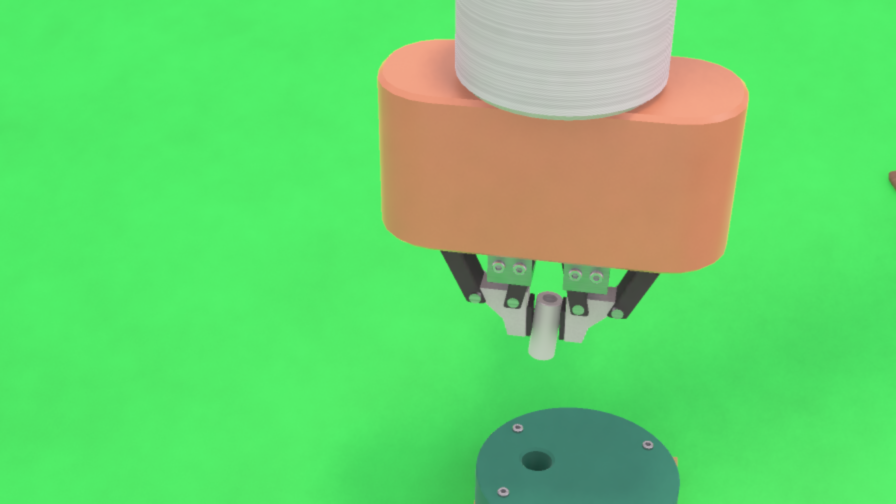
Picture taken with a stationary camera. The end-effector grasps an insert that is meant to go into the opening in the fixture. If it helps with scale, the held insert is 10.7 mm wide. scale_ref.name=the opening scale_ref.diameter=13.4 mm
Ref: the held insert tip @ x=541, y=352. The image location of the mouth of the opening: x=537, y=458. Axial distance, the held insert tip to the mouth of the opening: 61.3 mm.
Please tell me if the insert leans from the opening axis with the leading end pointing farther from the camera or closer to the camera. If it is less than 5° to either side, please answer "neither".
neither

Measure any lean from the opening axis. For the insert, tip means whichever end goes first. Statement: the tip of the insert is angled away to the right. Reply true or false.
false

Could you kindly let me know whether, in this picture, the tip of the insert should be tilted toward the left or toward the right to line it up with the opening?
The tip should be tilted toward the right.

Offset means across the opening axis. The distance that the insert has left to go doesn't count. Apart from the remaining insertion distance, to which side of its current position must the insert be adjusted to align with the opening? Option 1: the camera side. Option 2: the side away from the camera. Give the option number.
2

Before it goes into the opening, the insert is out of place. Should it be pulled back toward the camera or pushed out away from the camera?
Pushed out
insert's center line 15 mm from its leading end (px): x=546, y=322
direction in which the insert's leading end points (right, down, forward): [-0.09, 0.84, 0.53]
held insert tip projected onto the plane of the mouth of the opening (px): x=534, y=467
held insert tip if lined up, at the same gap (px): x=544, y=343
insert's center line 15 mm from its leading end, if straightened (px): x=543, y=321
